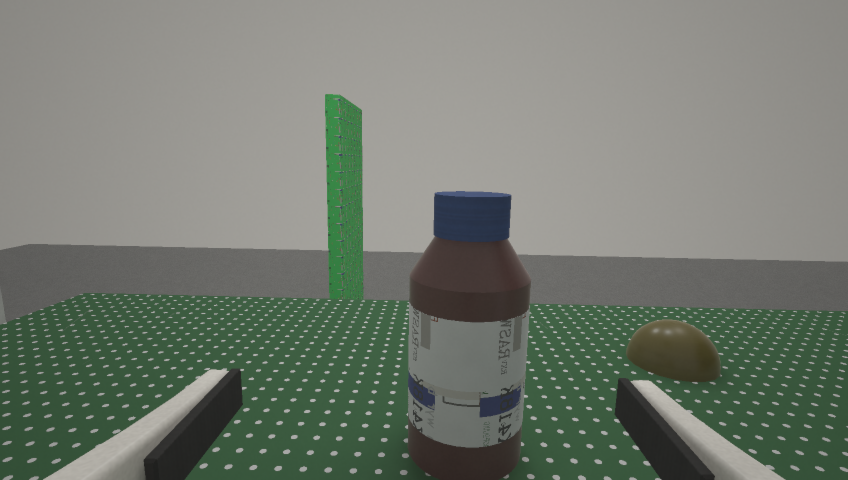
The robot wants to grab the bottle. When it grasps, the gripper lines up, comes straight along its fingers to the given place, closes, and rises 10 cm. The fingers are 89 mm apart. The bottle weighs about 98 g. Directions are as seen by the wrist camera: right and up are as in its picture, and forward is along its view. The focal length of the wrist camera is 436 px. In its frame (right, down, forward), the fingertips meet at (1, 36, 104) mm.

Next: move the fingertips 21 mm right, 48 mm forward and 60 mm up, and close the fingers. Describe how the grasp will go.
The fingers miss it, and close on air.

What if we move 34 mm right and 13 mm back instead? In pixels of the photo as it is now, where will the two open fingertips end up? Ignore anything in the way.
(377, 407) and (807, 418)

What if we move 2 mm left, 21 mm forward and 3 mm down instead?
(267, 373) and (577, 381)
